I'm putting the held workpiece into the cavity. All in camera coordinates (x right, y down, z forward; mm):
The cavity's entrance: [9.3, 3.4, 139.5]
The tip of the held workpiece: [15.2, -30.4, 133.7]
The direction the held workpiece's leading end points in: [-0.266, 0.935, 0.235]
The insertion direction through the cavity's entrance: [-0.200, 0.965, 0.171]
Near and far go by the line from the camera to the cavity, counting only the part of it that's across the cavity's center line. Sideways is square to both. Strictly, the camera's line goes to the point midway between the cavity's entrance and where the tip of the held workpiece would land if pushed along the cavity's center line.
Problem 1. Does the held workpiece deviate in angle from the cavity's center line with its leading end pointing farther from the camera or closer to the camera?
farther
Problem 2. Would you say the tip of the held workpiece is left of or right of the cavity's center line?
left
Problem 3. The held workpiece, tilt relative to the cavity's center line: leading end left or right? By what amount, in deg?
left, 4°
